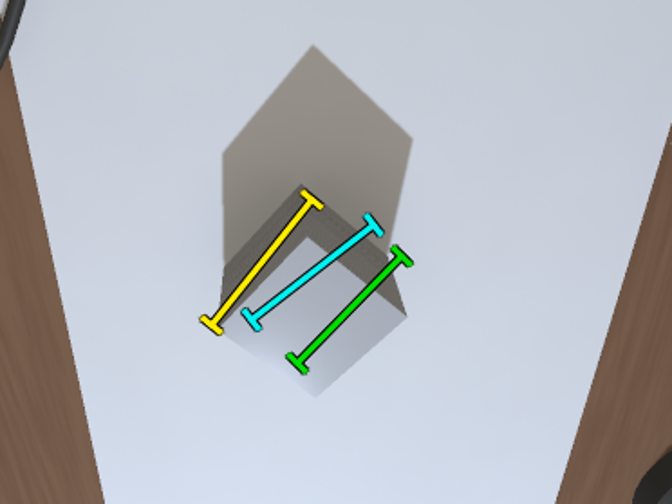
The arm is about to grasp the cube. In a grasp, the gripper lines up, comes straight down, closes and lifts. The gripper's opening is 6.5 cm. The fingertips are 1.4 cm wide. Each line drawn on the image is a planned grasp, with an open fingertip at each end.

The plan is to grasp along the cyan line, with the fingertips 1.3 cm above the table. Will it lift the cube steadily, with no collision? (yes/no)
yes
